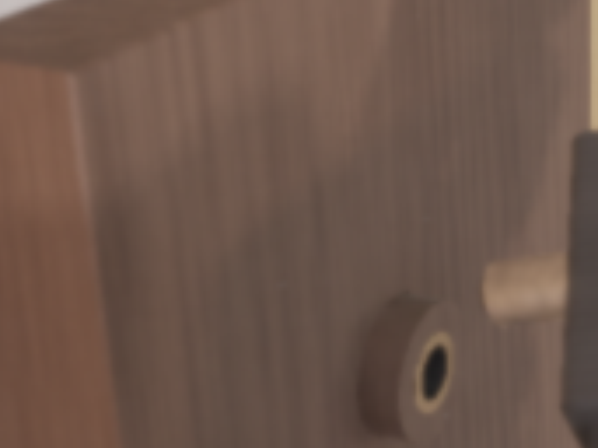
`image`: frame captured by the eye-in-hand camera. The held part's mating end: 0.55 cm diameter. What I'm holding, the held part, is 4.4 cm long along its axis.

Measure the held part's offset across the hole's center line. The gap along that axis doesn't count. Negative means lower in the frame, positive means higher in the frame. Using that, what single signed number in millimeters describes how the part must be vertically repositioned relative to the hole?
-8 mm
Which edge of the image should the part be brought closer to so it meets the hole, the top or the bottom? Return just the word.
bottom
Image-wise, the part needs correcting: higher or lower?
Lower
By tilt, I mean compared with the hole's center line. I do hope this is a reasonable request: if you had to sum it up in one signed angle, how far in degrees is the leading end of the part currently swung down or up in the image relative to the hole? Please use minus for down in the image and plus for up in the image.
-16°
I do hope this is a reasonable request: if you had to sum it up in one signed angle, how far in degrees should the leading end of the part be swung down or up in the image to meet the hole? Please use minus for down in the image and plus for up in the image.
+16°
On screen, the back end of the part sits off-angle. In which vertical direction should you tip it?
Down
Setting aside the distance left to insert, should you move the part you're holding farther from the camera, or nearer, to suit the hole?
Farther
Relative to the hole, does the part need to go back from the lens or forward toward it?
Back from the lens, 30 mm.
